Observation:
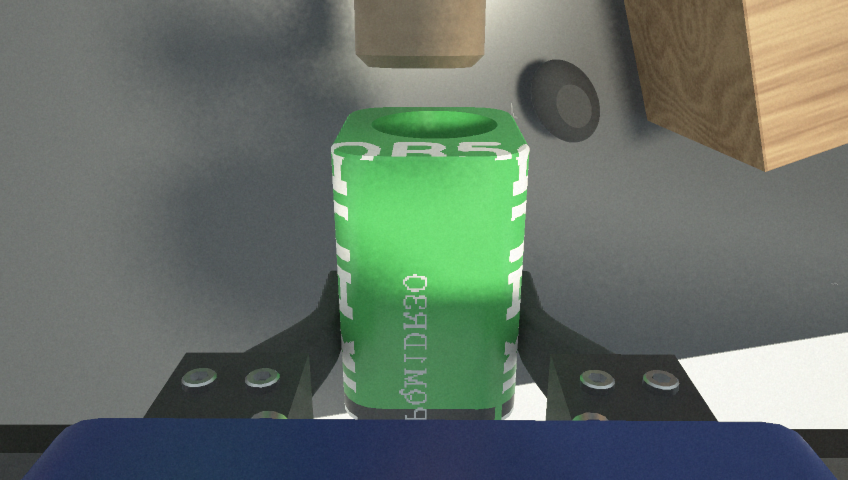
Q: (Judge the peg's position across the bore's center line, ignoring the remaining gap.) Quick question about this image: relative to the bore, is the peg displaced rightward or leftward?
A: It's displaced leftward.

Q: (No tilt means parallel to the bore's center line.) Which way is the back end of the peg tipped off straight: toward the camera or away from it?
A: The back end is tipped away from the camera.

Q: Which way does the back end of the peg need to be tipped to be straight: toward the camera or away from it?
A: The back end needs to be tipped toward the camera.
